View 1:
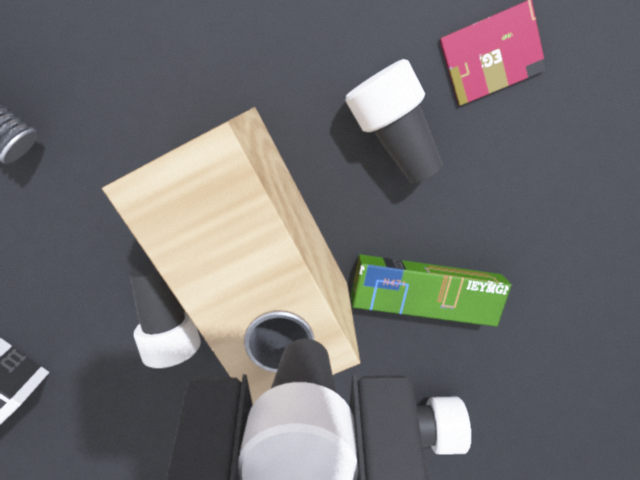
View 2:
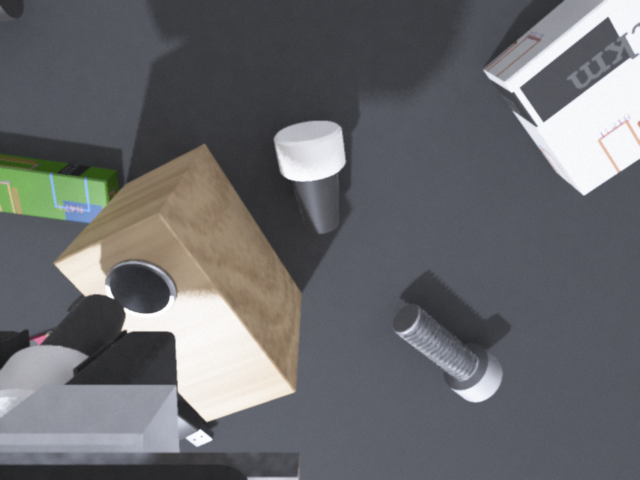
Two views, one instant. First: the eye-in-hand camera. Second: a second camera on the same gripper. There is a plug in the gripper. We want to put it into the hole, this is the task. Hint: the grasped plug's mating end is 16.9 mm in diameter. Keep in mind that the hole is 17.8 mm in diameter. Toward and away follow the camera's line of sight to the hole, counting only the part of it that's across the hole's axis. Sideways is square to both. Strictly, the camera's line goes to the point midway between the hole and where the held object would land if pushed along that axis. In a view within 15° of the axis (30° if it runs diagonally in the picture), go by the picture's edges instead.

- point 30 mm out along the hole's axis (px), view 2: (96, 369)
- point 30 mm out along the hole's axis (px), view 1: (270, 418)
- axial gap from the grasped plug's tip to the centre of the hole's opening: 8.4 mm
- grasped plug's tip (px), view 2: (102, 312)
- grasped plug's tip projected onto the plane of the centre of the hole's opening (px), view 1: (306, 341)
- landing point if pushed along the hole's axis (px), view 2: (114, 293)
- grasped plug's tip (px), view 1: (305, 358)
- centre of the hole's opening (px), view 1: (279, 344)
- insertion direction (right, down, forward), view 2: [0.00, -0.52, 0.86]
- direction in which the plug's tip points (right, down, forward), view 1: [0.01, -0.35, 0.94]
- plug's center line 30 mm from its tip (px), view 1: (299, 444)

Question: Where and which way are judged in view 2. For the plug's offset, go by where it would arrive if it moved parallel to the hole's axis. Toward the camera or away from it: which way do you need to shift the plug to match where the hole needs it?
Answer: Toward

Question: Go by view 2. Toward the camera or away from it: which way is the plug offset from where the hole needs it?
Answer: Away

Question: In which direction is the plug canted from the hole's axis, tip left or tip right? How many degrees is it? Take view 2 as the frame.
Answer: left, 1°
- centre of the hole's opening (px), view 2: (140, 291)
